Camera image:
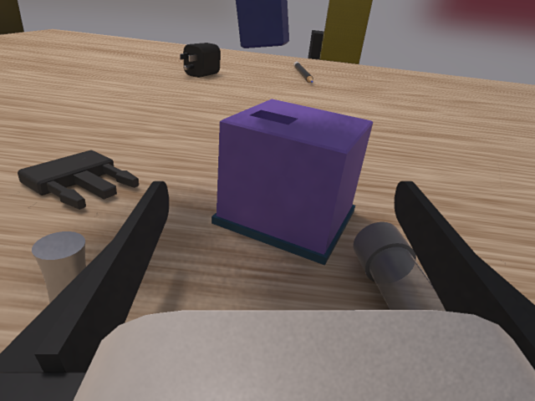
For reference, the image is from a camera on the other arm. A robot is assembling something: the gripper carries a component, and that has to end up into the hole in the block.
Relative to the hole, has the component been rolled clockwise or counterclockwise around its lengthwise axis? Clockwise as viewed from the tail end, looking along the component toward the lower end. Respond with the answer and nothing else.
Counterclockwise
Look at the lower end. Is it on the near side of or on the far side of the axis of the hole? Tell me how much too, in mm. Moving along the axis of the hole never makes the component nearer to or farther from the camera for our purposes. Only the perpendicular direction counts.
Near side, 0.3 mm
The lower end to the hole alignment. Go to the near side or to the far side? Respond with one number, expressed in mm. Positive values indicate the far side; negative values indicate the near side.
+0.3
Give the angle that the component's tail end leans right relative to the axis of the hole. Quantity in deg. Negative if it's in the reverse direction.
-11
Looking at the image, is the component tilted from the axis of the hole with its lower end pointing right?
Yes
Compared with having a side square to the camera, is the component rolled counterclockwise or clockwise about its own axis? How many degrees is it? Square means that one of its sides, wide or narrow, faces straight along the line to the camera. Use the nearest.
Clockwise, 16°
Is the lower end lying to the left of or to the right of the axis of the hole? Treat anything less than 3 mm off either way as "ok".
Left
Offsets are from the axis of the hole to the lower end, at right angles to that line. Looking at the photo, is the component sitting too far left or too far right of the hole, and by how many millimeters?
Too far left, 6.2 mm
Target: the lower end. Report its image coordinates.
(265, 46)
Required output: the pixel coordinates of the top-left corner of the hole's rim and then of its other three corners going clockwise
(248, 115), (260, 109), (298, 118), (288, 124)
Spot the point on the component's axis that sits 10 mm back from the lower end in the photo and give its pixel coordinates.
(263, 16)
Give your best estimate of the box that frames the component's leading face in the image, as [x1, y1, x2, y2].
[244, 43, 286, 48]
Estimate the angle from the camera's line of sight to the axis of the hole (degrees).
74°
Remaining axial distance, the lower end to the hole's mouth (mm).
26.9 mm
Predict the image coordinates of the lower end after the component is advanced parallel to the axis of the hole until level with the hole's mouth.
(259, 115)
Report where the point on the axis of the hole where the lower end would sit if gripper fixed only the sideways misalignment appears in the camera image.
(281, 47)
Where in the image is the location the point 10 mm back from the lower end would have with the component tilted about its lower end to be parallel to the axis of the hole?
(268, 16)
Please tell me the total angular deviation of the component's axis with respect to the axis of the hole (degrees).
11°
